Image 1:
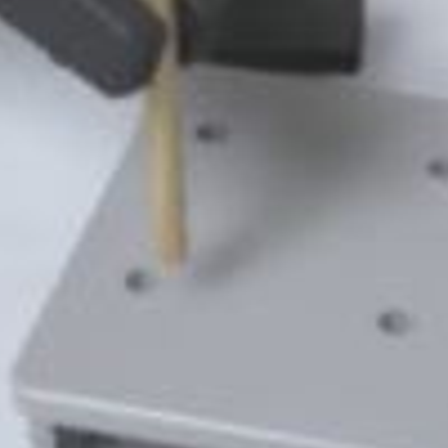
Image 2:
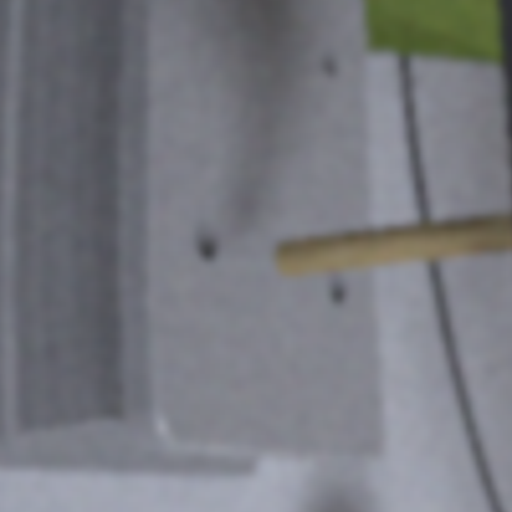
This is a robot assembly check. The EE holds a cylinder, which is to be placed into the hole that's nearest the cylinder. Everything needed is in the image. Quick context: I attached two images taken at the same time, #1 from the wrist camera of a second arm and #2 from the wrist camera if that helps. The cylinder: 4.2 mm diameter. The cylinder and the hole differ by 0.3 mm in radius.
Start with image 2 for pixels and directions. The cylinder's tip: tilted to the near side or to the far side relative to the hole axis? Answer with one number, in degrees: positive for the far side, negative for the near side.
1
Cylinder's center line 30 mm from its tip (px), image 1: [158, 60]
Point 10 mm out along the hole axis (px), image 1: [140, 218]
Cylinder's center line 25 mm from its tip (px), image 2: [493, 233]
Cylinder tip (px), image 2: [283, 258]
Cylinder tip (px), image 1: [171, 254]
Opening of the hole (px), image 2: [206, 239]
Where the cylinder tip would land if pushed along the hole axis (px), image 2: [228, 269]
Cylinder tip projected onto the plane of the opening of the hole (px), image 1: [172, 299]
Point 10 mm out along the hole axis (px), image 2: [284, 223]
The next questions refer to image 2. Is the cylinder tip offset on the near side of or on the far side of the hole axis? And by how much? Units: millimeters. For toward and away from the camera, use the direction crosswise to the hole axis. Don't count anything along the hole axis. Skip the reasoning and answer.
Far side, 3.8 mm
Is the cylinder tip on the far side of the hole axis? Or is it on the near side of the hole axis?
Far side
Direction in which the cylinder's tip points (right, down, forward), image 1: [0.02, 0.81, 0.59]
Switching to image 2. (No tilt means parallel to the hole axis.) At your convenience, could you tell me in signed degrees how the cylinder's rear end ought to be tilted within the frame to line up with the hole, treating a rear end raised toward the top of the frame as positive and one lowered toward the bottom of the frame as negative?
+3°
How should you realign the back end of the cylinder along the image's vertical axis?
Tilt it up
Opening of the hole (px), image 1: [143, 280]
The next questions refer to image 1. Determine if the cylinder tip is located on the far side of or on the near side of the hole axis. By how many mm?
Near side, 3.9 mm
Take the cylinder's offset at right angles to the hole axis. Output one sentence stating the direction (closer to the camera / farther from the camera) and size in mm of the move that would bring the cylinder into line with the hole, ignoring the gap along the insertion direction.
Move it 3.9 mm farther from the camera.
